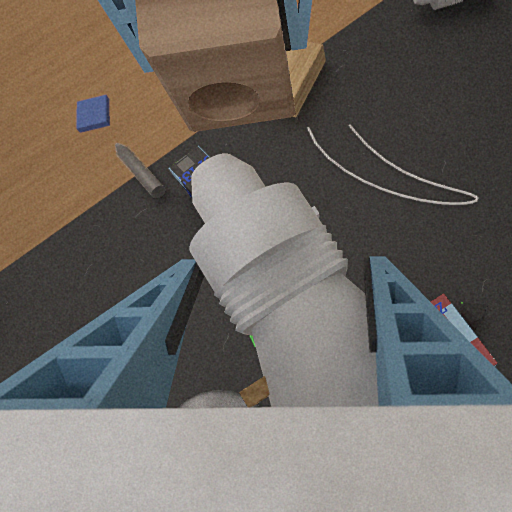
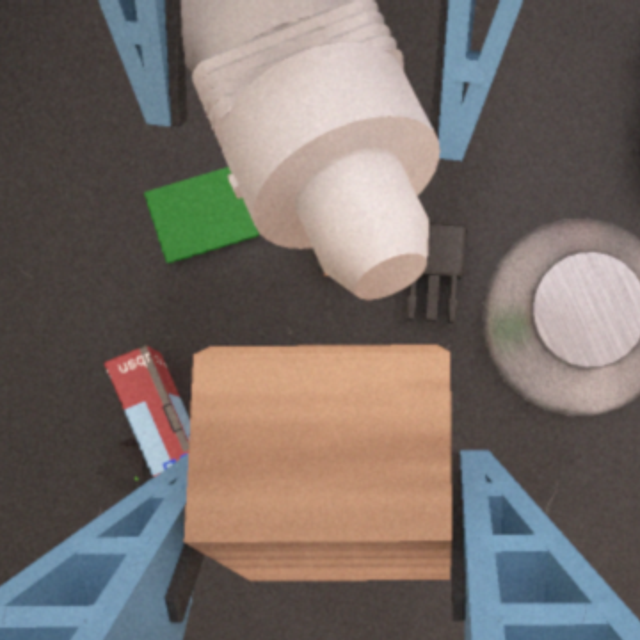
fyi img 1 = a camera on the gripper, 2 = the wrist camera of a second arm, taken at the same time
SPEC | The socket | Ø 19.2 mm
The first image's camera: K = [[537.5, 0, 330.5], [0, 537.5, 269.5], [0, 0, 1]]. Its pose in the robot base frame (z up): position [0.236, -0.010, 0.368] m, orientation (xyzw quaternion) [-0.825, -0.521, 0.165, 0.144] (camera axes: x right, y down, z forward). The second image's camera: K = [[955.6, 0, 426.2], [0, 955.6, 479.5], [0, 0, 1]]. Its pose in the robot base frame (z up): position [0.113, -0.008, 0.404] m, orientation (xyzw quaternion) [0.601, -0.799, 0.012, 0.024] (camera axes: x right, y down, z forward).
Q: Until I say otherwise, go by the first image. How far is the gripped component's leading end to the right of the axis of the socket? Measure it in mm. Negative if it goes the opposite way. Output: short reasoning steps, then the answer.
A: Leading end at (212, 168), socket at (224, 103)
Gap along the axis ≈ 19.6 mm
Pushed straight in, it lands at (204, 101)
Its miss has a component of 19.3 px to the left
Scale that way ≈ 3.72 px/mm
Offset = 19.3 / 3.72 = 5.2 mm
Answer: -5.2
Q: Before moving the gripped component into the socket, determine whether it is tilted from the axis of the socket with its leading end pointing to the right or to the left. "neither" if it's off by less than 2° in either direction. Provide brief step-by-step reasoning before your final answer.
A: Leading end at (212, 168)
50 mm back along its center line: (313, 328)
If it were straight, that would be at (234, 358)
The difference has a component of 82.1 px to the right
At about 4.08 px/mm, that's 82.1 / 4.08 = 20.1 mm
Its tail end leans asin(20.1 / 50) = 24° that way, so its leading end points to the left
Answer: left
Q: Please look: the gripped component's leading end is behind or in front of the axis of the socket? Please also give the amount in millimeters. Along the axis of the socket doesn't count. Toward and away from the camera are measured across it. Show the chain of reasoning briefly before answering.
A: The first image: leading end at (212, 168), socket at (224, 103)
The second image: leading end at (390, 276), socket at (359, 401)
Let g be the gap along the axis, d the offset away from the first image's camera, and s the offset to the right in the first image
s ≈ -5.2 mm
In the first image it looks 16.2 mm out along the axis: 0.86 g + 0.51 d + 0.01 s = 16.2
In the second image it looks 19.6 mm out along the axis: 0.96 g - 0.29 d - 0.08 s = 19.6
Solving: g = 19.6 mm, d = -1.2 mm
Answer: 1.2 mm in front
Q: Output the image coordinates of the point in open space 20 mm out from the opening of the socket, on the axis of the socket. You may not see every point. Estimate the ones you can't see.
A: (232, 170)
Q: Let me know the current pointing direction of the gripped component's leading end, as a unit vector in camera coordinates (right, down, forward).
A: [-0.54, -0.83, 0.16]
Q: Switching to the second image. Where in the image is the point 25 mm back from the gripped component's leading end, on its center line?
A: (329, 147)
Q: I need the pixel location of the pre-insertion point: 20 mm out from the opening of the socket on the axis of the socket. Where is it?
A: (360, 281)
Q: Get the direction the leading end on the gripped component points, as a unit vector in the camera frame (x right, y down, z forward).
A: [0.41, 0.88, -0.23]
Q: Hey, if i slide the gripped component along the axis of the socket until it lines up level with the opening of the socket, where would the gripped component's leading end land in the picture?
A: (390, 397)
